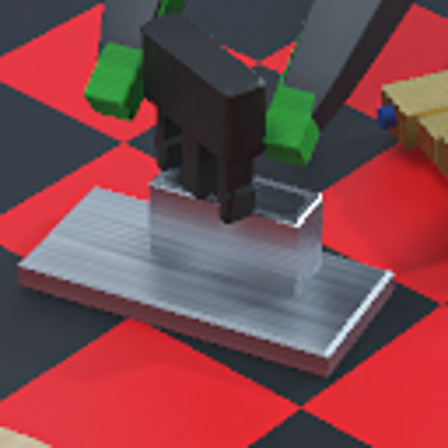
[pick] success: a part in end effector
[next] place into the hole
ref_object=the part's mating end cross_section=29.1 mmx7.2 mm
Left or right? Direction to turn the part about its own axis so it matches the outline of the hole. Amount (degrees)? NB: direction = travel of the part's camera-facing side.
right, 29°
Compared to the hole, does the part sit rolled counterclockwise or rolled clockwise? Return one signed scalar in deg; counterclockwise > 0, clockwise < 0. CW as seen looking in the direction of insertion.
-29
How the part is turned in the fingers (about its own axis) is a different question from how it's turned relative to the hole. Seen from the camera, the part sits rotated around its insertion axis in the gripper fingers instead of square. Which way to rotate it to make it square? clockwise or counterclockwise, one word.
counterclockwise
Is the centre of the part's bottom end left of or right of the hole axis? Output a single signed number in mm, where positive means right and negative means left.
-6
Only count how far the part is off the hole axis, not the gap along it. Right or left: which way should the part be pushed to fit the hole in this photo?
It should be pushed to the right.
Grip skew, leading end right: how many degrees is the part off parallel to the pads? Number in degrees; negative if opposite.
-1
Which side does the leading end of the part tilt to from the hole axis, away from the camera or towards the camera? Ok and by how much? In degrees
0°
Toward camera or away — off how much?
3 mm toward the camera.
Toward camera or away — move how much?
3 mm away from the camera.
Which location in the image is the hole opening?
x=235, y=188
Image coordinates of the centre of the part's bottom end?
x=205, y=190
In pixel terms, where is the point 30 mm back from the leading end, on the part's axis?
x=202, y=67
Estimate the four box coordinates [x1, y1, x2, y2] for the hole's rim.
[161, 160, 310, 217]
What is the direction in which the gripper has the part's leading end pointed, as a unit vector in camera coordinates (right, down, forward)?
[-0.06, 0.79, 0.61]
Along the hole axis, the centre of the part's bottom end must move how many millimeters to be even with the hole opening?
2 mm
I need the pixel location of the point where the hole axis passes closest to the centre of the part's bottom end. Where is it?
x=235, y=180
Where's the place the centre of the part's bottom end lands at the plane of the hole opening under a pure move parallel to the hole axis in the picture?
x=205, y=198
